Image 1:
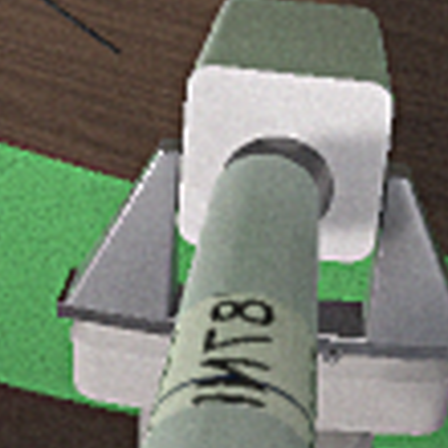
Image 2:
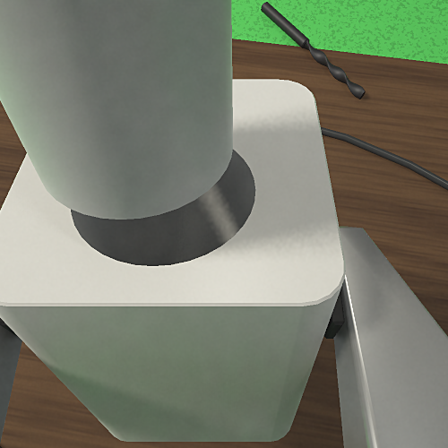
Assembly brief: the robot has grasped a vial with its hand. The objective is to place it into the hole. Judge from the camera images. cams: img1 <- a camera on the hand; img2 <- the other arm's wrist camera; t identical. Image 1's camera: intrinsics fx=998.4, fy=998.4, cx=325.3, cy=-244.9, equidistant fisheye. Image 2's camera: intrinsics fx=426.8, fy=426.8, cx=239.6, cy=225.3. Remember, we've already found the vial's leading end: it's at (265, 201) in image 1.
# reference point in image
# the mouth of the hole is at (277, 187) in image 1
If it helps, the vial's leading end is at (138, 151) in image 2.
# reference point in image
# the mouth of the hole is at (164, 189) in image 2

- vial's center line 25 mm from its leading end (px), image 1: (257, 253)
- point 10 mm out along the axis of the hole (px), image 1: (274, 206)
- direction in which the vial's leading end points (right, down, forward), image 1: [0.00, 0.00, 1.00]
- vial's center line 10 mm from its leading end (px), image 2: (122, 81)
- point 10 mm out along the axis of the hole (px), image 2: (153, 133)
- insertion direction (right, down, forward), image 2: [0.00, 0.63, 0.78]
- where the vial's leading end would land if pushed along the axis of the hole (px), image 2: (148, 191)
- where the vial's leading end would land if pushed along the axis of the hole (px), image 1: (267, 187)
